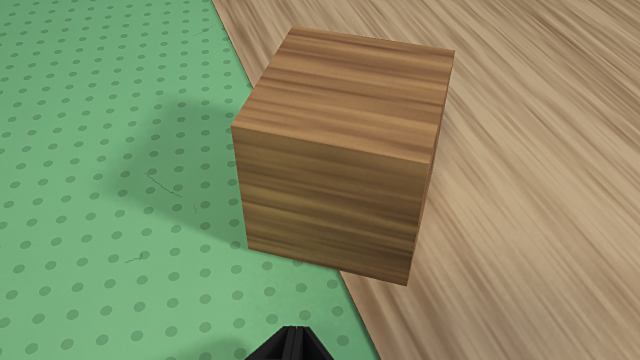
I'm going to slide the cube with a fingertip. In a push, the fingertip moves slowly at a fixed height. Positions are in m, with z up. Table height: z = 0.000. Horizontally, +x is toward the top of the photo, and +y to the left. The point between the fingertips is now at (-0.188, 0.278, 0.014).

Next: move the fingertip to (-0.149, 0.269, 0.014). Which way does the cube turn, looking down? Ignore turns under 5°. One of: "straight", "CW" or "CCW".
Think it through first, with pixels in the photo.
The push goes from (296, 347) to (332, 220).
In the photo, it goes mostly up.
The center of mass is at (348, 152). Projected to the push's height, it's at (347, 177).
The push's line passes through the center of mass.
Pushing up, through the center of mass, slides it with almost no turn.
Answer: straight
